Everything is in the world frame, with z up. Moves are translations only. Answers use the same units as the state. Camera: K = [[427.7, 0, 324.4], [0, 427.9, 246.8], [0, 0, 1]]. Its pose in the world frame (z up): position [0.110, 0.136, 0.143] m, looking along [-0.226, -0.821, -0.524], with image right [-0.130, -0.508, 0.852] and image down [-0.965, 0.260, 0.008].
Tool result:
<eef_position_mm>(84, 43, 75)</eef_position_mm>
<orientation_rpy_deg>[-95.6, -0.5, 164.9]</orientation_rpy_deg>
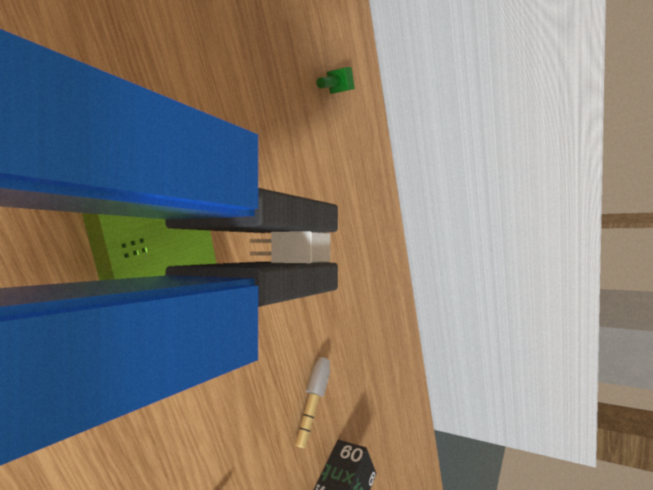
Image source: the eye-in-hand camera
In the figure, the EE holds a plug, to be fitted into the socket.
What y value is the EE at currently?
43 mm
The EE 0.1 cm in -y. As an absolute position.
(84, 42, 75)
